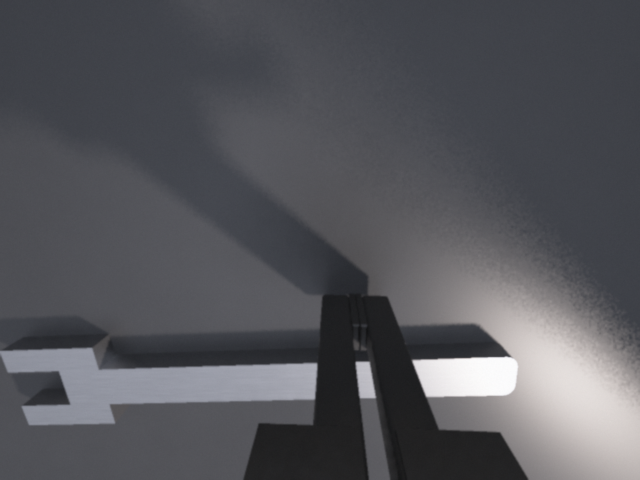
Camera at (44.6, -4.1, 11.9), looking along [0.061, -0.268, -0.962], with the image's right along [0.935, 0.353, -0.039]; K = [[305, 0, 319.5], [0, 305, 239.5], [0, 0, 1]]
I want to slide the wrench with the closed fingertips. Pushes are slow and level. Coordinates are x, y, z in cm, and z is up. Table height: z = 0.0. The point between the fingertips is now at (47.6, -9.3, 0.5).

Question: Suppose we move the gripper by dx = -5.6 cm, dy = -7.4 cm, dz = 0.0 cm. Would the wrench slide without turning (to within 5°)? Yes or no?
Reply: Yes

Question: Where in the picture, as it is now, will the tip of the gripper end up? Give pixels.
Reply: (180, 397)

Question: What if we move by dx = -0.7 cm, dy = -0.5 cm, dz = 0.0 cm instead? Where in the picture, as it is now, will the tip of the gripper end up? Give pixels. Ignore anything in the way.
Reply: (334, 309)

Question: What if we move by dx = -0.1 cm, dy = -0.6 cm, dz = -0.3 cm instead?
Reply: (345, 312)
